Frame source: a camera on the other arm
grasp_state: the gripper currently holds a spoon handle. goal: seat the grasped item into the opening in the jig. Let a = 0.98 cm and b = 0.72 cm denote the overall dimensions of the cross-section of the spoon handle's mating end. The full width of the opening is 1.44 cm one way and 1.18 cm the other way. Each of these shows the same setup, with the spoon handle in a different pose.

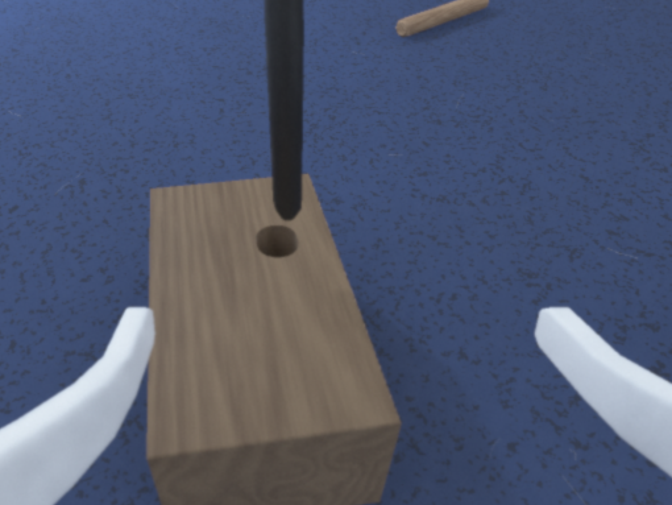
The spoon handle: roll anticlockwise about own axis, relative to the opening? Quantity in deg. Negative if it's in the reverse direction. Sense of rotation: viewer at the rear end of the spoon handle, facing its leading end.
0
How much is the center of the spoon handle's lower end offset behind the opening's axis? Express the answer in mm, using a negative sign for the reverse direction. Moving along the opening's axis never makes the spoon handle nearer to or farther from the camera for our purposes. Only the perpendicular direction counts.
-2.3
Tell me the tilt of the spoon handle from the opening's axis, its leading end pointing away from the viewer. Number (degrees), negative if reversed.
10
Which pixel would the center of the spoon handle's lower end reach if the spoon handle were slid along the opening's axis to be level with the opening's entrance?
[287, 246]
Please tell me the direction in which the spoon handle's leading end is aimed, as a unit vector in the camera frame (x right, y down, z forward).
[0.05, 0.60, 0.80]

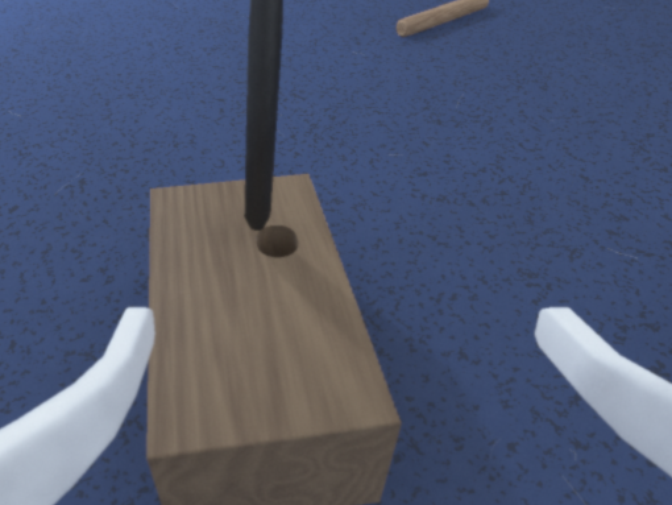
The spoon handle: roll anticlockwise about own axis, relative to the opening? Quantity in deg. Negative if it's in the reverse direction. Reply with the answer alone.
-17
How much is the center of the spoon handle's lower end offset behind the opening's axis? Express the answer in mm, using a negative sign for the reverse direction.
2.4
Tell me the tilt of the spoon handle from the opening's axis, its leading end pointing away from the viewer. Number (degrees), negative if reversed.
1
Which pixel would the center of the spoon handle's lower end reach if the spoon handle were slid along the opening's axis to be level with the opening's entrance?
[257, 235]
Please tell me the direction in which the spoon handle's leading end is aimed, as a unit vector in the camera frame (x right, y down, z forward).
[-0.04, 0.72, 0.69]

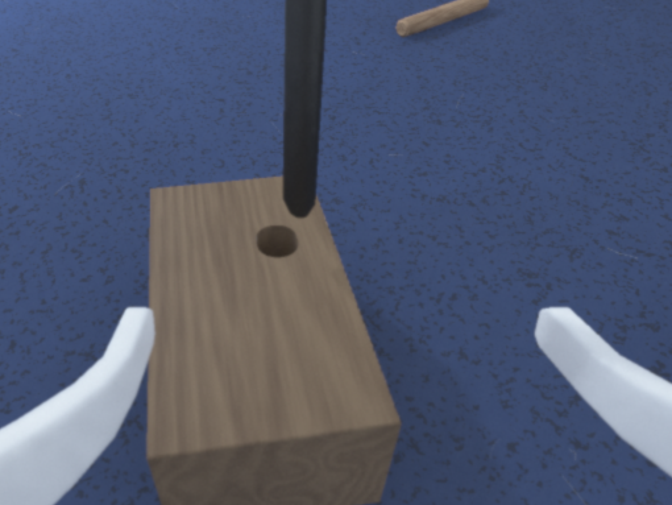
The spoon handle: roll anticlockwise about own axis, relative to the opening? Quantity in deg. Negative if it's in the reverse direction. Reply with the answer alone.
30
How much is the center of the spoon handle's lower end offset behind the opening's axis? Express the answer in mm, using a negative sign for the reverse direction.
1.0
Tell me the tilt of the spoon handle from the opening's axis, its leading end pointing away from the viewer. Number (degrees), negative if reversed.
-3
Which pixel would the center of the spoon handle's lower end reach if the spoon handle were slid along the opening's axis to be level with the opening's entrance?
[297, 238]
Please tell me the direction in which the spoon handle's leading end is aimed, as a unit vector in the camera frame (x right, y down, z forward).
[0.01, 0.76, 0.65]
